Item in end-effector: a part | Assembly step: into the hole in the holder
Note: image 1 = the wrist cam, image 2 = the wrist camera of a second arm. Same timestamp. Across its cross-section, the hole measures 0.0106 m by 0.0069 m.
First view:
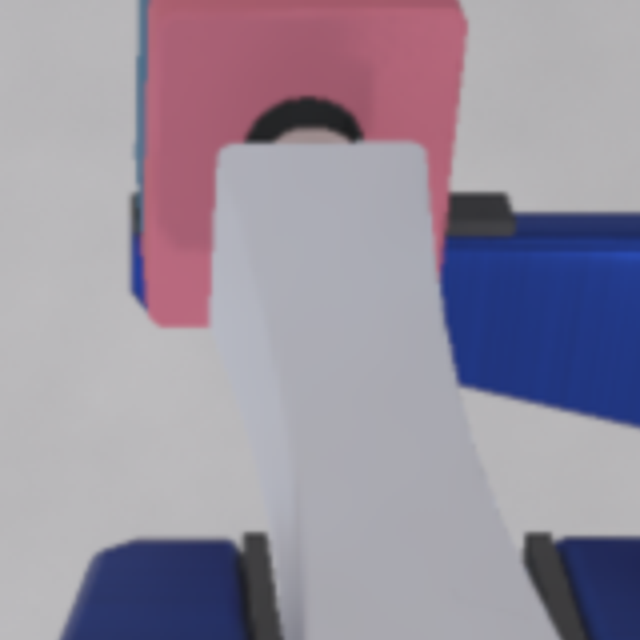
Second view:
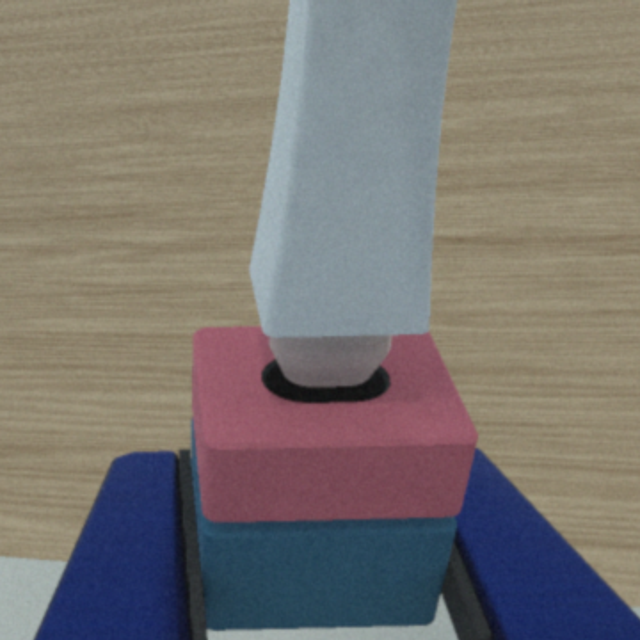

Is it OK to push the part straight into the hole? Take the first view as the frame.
Yes. It's lined up and straight, so push it straight in.

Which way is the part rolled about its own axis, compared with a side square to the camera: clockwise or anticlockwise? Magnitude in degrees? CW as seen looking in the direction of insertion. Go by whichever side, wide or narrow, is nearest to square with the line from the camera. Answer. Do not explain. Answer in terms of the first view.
14 degrees clockwise
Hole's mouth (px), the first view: (301, 178)
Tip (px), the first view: (302, 184)
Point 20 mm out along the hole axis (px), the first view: (338, 349)
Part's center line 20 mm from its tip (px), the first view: (339, 357)
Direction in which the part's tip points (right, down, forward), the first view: [0.03, -0.57, 0.82]
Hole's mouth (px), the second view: (325, 377)
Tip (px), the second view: (326, 370)
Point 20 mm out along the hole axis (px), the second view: (350, 159)
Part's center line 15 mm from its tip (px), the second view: (344, 211)
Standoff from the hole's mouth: 0.8 mm
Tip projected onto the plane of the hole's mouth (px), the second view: (325, 377)
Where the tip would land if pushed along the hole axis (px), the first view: (301, 178)
